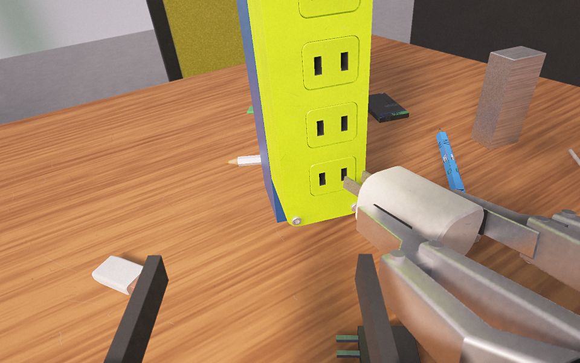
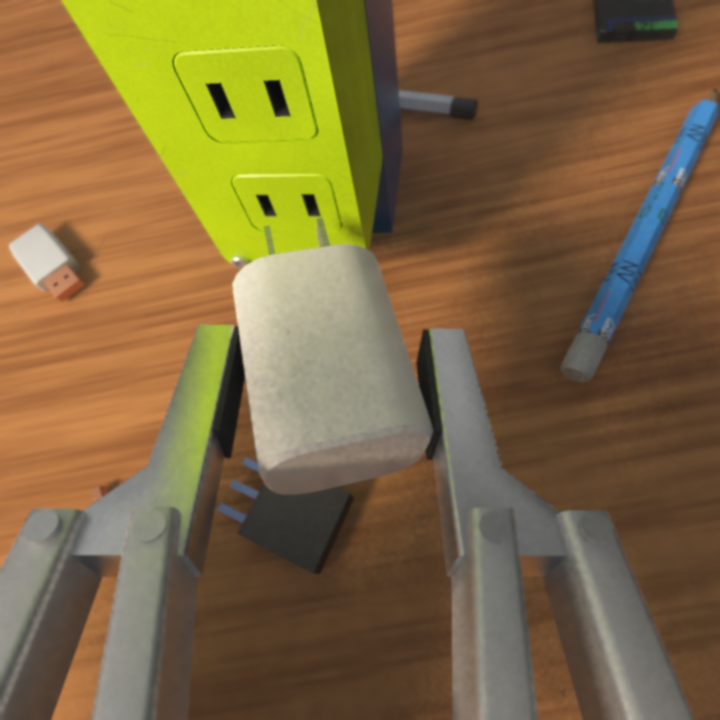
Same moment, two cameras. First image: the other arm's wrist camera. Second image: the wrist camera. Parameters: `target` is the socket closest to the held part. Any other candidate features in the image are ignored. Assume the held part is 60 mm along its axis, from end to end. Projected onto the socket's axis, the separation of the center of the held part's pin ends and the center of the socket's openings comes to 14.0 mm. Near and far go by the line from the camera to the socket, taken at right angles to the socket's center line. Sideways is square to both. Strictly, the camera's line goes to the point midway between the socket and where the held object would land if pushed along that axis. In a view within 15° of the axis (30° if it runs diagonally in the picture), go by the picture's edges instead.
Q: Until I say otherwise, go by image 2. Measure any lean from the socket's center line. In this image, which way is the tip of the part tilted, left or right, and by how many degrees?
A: Left, 18.8 degrees

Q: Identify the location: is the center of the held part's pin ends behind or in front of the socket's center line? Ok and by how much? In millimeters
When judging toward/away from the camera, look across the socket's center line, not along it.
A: 8.4 mm in front

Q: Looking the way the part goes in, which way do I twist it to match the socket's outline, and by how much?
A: Counterclockwise, 10.4°

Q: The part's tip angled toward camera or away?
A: away

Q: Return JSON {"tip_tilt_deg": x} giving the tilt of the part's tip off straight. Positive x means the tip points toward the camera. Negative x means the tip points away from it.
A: {"tip_tilt_deg": -9.8}
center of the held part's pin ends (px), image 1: [353, 178]
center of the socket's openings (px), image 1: [333, 176]
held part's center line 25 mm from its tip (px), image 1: [390, 200]
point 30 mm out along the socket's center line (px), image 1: [354, 209]
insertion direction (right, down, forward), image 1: [-0.24, -0.55, 0.80]
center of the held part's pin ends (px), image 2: [294, 230]
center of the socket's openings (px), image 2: [288, 205]
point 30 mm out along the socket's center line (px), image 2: [265, 299]
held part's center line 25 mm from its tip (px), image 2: [313, 313]
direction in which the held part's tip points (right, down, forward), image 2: [-0.23, -0.85, 0.46]
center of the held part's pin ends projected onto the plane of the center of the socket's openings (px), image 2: [304, 187]
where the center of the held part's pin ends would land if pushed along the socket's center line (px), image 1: [343, 164]

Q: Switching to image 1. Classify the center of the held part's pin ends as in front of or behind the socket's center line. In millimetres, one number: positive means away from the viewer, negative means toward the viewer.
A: -3.1

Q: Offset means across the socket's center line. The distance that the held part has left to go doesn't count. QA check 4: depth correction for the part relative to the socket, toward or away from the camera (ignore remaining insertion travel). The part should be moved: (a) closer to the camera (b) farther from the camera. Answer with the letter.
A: b

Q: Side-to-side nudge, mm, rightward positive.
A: -8.3 mm
